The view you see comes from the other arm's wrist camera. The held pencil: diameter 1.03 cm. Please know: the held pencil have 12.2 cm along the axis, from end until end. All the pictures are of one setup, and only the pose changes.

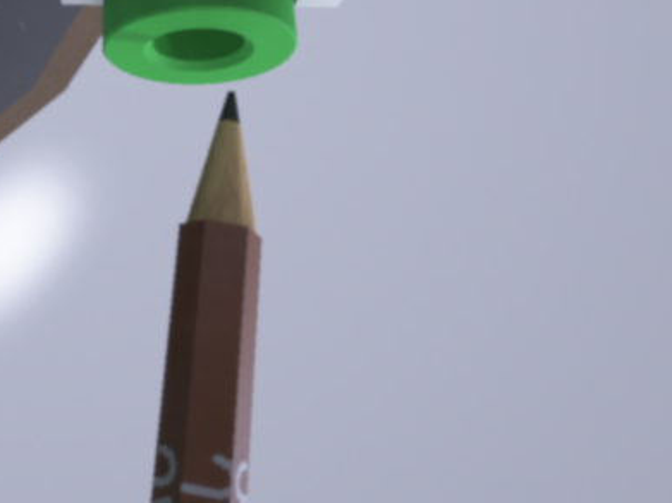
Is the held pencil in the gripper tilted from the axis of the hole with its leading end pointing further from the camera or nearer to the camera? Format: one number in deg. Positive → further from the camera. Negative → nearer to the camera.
2

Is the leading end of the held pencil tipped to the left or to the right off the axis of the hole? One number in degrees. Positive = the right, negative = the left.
8

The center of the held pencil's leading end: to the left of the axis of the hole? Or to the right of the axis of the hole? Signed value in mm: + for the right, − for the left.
4
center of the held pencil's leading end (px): [231, 92]
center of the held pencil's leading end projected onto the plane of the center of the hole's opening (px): [228, 50]

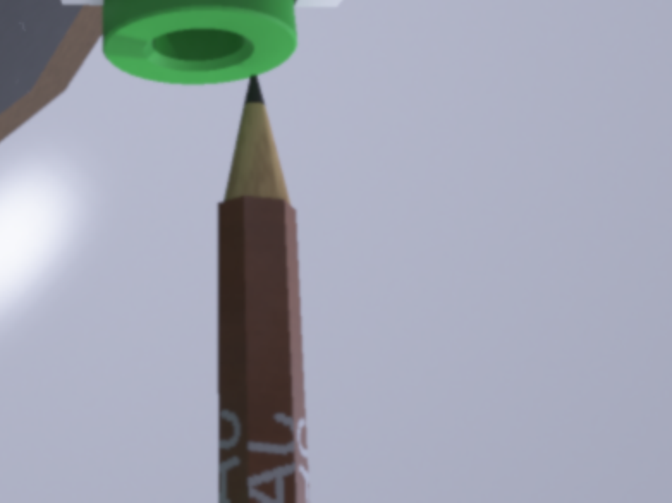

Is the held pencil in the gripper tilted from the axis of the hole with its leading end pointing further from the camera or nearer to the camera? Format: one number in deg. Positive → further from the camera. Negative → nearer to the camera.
2

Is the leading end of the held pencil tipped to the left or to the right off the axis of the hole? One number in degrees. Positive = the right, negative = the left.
3

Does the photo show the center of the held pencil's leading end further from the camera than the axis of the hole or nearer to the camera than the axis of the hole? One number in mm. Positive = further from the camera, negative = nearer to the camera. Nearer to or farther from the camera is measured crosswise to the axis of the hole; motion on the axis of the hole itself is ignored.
6

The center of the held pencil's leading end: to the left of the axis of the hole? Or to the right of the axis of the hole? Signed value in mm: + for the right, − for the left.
7
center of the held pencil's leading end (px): [253, 76]
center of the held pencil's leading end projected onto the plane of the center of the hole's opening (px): [252, 66]

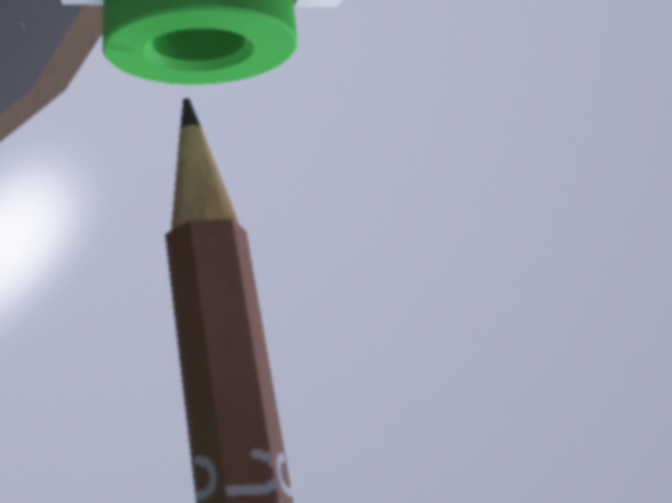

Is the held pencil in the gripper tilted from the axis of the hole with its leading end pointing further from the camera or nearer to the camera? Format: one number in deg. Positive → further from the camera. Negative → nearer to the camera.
7

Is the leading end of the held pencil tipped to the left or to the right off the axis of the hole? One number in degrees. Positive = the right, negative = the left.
-5

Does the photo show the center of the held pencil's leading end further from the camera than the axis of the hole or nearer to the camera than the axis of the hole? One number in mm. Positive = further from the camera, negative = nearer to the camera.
2

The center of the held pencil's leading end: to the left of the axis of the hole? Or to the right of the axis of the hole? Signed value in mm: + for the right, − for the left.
-2
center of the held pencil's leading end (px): [186, 99]
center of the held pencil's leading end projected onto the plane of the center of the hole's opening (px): [184, 57]

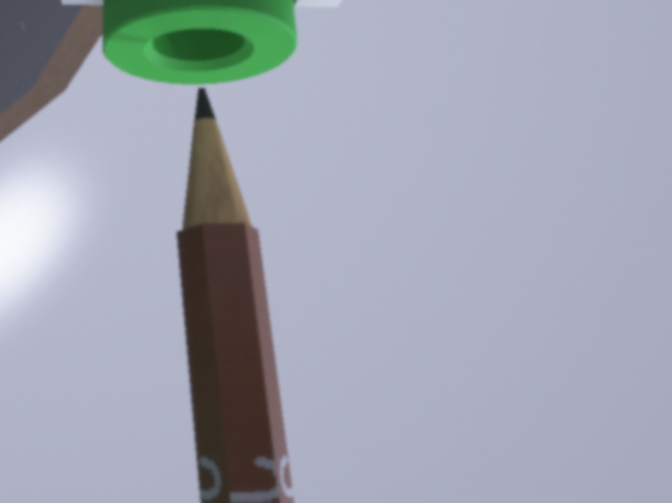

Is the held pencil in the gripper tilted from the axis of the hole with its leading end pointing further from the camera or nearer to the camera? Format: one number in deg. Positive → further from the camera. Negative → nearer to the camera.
-1

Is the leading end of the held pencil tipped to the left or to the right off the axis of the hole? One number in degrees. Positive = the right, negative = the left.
-3

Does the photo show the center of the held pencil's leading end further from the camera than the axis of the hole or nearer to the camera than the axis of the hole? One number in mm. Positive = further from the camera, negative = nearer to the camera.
-1

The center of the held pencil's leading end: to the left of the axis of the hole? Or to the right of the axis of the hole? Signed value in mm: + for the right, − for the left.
0
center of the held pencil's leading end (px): [201, 88]
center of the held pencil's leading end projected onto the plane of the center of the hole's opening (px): [199, 48]

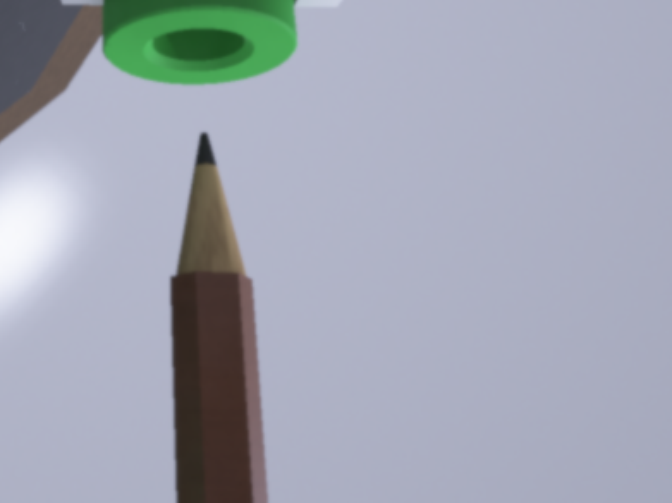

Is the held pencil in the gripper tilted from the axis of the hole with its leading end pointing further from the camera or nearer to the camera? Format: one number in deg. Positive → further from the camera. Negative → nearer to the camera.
0

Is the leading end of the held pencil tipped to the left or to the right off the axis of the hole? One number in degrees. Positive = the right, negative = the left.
0

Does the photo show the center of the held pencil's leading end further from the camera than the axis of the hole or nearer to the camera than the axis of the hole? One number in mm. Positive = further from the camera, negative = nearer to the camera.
3

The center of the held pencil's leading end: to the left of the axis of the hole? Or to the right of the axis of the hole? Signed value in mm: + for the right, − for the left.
0
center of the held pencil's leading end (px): [204, 133]
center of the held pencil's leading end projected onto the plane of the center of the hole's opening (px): [200, 58]

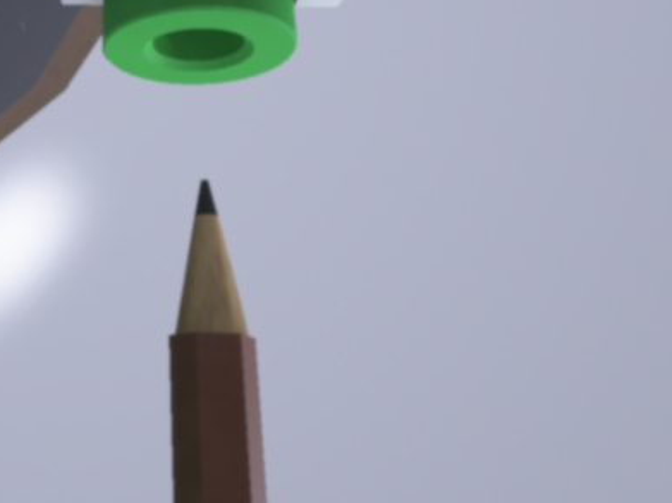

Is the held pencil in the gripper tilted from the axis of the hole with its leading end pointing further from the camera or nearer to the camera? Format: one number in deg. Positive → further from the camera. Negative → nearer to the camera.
0

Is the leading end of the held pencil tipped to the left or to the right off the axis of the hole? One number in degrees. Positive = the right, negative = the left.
0

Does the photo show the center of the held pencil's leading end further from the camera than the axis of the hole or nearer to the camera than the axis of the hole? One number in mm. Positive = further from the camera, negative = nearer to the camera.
0

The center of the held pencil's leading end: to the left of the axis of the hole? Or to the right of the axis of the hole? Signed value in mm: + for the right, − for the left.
0
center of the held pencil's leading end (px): [204, 180]
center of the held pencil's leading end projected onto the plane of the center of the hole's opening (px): [198, 51]

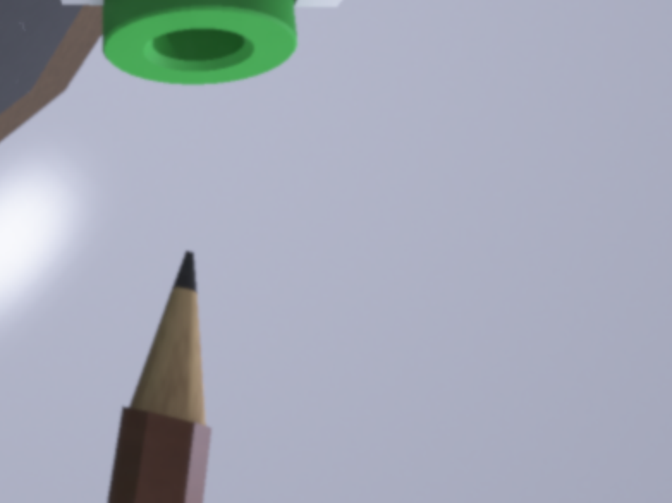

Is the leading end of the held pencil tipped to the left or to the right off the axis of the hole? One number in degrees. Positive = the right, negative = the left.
10

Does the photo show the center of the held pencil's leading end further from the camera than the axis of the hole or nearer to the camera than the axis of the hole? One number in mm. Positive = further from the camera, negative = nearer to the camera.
0

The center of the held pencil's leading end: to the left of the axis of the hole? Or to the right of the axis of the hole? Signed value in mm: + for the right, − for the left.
-2
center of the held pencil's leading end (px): [189, 252]
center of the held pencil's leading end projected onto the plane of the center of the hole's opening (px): [182, 50]

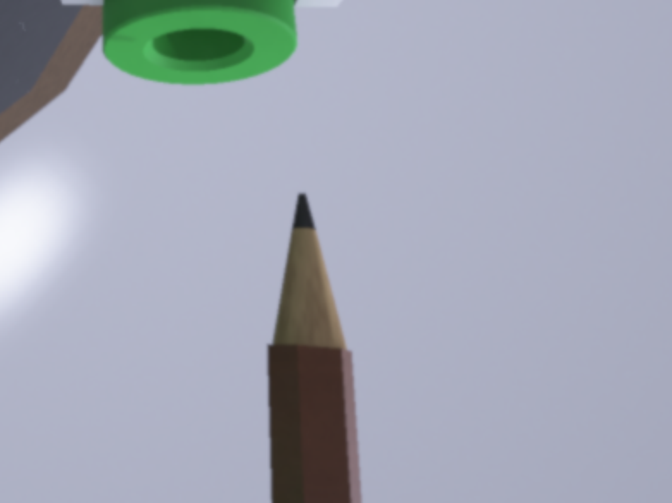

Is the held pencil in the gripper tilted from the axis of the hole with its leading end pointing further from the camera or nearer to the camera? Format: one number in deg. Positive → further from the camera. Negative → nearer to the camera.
-2

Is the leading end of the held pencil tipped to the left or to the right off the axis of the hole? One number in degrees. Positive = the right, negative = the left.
3

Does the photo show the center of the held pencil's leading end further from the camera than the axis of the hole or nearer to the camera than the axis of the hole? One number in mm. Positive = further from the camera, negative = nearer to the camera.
6

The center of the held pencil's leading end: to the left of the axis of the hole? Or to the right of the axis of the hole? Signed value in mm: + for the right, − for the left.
12
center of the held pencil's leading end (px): [302, 193]
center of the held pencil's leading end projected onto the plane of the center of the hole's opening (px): [288, 62]
